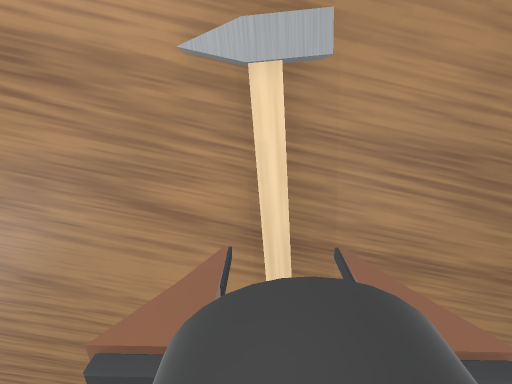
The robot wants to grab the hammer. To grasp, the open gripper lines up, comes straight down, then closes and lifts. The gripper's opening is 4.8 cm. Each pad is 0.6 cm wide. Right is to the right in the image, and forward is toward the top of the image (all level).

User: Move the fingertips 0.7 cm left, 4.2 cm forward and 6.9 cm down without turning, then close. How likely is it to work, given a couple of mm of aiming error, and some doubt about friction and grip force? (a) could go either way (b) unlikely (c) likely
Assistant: c
